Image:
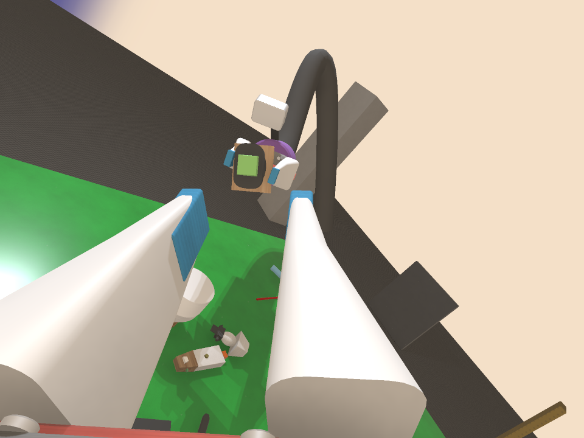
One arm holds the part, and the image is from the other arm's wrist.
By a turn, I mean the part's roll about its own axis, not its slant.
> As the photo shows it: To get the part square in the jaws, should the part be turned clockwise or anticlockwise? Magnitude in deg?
17° clockwise

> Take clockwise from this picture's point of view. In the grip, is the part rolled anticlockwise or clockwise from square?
Anticlockwise

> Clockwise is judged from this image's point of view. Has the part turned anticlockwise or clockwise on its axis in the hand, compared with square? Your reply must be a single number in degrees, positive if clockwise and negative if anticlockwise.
-17
